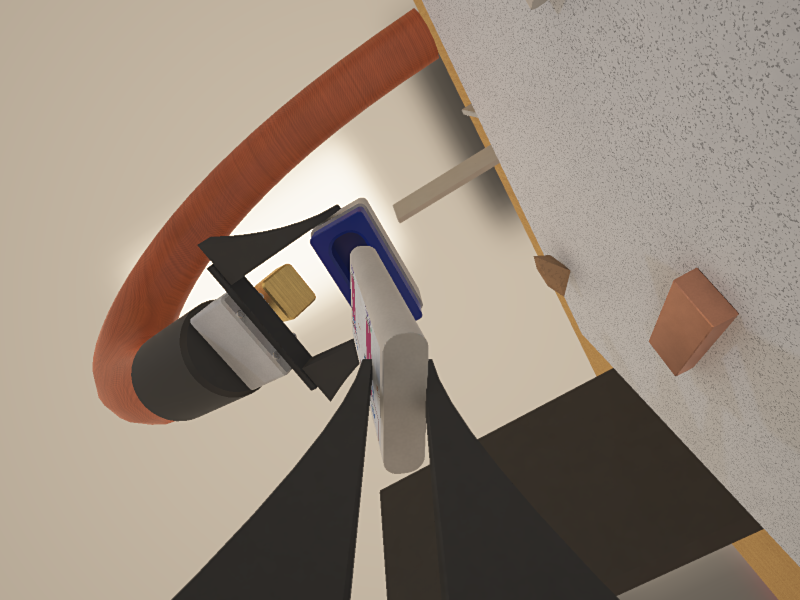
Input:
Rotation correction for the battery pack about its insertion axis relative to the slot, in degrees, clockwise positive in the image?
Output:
-30

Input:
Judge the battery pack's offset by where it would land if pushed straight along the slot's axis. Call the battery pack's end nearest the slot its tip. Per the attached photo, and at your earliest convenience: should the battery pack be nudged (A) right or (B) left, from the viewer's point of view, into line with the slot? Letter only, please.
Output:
A

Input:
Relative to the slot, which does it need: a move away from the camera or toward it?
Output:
toward

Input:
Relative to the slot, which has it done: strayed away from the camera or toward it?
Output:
away

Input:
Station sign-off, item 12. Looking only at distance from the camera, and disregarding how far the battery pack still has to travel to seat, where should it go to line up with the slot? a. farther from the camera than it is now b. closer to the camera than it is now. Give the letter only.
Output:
b

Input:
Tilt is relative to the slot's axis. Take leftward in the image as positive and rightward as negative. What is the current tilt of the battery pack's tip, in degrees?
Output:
9°

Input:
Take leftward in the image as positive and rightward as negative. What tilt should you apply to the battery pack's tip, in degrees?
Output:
-9°

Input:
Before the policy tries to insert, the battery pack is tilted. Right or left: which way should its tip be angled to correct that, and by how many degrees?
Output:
Right, 9 degrees
